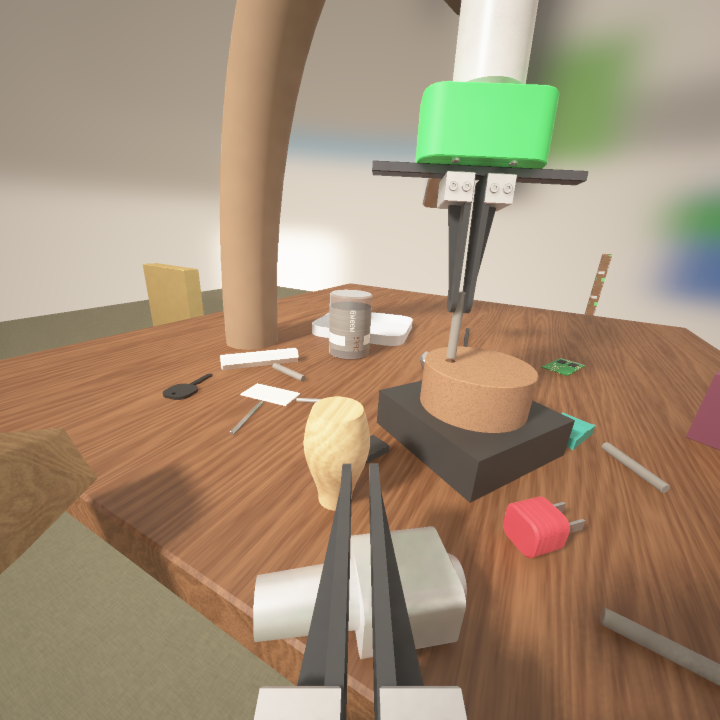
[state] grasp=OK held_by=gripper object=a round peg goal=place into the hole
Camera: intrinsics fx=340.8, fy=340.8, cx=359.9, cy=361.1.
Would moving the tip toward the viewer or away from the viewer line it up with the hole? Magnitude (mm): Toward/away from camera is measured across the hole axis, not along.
Can't tell exactly from this view: probably between 7.0 mm toward and 3.0 mm away. I'd look again from closer, or from another side.
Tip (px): (451, 357)
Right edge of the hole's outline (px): (455, 361)
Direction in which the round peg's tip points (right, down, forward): [-0.05, 0.93, 0.36]
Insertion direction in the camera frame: [-0.05, 0.93, 0.36]
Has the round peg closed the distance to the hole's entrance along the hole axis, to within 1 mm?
No
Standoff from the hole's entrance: 2.8 mm
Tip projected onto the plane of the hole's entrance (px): (450, 360)
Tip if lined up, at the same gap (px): (450, 357)
